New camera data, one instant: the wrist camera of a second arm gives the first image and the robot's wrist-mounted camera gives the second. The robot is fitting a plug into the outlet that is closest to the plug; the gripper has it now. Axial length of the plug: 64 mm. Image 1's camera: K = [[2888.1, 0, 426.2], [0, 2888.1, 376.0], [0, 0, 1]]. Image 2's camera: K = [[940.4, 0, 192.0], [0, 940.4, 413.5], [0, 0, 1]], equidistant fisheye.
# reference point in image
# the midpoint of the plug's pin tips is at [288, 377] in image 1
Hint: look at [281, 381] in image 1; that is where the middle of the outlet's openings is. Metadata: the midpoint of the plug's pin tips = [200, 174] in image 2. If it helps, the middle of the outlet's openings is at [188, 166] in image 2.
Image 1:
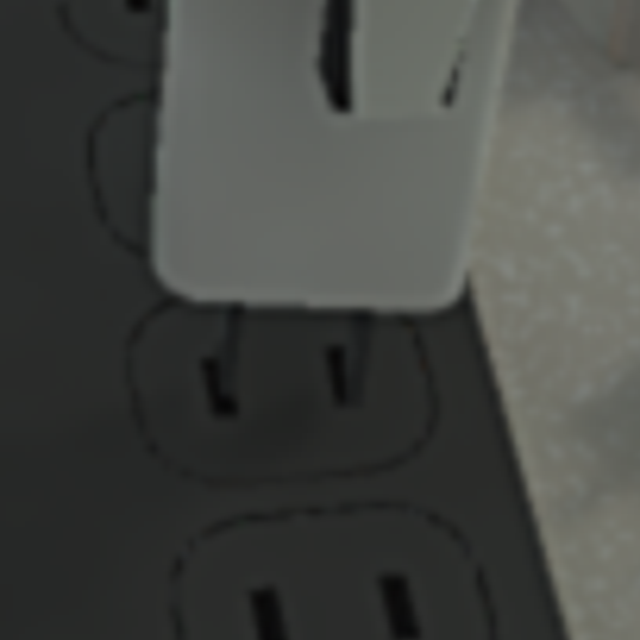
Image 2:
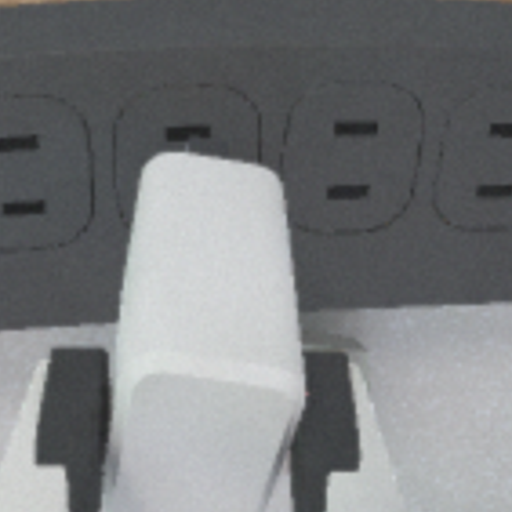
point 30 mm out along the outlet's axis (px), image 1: [312, 186]
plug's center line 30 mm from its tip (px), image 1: [319, 152]
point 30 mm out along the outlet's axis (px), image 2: [208, 274]
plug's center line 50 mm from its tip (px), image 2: [197, 381]
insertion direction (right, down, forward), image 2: [-0.10, -0.71, 0.69]
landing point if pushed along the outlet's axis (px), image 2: [198, 165]
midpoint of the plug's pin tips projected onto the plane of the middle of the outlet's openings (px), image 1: [285, 395]
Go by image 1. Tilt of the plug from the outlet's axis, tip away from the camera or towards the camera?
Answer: towards
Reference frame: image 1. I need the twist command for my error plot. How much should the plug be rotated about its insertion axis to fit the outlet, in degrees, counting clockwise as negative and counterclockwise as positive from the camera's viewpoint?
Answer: 10°
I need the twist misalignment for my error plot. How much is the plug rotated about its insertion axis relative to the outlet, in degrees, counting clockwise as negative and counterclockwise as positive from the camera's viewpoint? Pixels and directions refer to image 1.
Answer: -10°
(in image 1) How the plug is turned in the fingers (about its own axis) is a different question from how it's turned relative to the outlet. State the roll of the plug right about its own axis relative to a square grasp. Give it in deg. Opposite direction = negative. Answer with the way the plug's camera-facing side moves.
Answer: -10
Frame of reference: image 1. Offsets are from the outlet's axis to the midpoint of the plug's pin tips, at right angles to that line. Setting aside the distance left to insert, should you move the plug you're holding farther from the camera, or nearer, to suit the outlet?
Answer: Farther
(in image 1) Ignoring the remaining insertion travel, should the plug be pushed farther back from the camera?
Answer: Yes.
